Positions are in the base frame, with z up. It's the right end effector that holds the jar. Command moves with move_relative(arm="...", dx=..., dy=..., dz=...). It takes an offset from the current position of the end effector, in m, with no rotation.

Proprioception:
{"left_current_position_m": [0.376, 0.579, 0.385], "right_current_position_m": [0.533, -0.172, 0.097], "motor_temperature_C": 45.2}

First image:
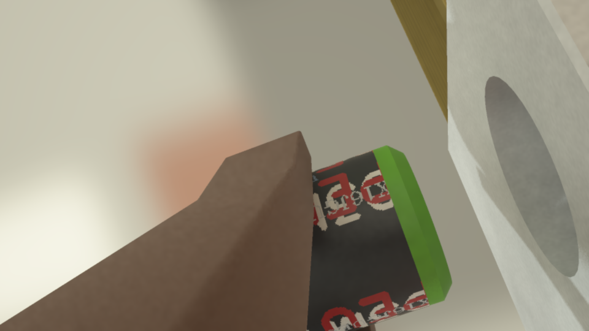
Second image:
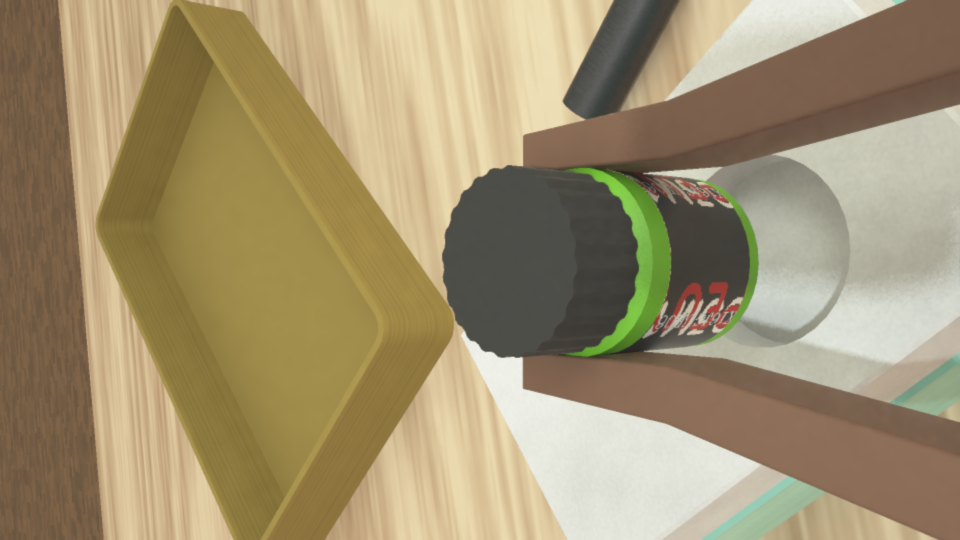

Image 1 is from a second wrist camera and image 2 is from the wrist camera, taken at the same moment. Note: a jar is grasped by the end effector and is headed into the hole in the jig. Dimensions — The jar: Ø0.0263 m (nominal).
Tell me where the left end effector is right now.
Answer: [0.376, 0.579, 0.385]

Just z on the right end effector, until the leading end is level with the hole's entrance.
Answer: move_relative(arm="right", dx=0.000, dy=0.000, dz=-0.016)
